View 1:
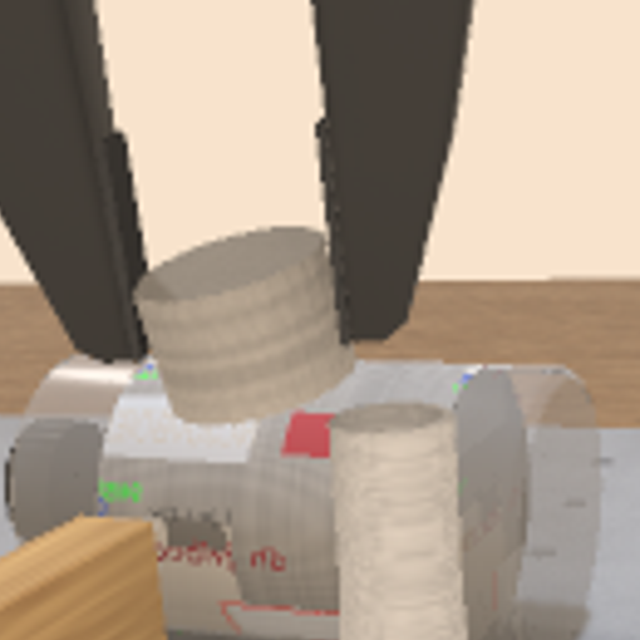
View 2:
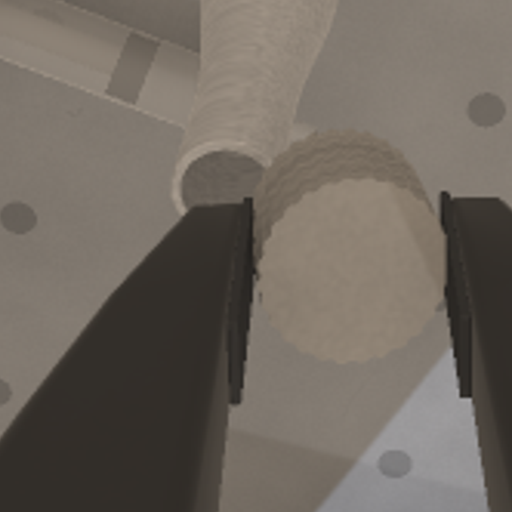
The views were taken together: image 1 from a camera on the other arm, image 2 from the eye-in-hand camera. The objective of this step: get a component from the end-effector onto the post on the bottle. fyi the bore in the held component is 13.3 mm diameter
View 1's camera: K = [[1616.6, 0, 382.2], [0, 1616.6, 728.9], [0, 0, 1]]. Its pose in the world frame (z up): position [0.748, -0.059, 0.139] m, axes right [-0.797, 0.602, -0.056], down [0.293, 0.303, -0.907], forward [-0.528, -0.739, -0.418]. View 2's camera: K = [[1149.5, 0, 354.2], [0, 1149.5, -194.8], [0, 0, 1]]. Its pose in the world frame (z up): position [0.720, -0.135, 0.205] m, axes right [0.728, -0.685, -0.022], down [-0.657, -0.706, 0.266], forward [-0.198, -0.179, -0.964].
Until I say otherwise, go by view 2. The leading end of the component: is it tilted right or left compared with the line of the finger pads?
left

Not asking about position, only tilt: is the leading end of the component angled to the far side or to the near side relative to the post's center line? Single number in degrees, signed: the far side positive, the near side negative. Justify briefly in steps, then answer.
Leading end at (337, 213)
10 mm back along its center line: (353, 264)
If it were straight, that would be at (333, 281)
The difference has a component of 17.1 px to the near side
At about 9.61 px/mm, that's 17.1 / 9.61 = 1.8 mm
Its tail end leans asin(1.8 / 10) = 10° that way, so its leading end points to the far side
So: +10

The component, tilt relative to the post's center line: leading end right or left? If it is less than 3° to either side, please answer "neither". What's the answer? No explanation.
left

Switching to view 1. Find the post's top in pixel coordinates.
(391, 416)

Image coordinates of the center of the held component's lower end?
(264, 383)

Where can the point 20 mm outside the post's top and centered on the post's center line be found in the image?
(378, 182)

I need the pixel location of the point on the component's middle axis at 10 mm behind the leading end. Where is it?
(232, 276)

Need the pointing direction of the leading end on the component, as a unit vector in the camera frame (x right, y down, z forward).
[0.24, 0.82, 0.53]

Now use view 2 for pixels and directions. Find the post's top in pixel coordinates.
(226, 191)

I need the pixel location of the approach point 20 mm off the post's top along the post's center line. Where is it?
(195, 331)

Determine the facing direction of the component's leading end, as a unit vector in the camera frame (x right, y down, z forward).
[-0.15, -0.11, 0.98]

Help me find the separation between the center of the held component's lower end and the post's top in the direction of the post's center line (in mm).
3.3

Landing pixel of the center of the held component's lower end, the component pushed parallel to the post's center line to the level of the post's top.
(339, 193)

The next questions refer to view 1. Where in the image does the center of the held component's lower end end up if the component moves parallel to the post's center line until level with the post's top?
(267, 419)
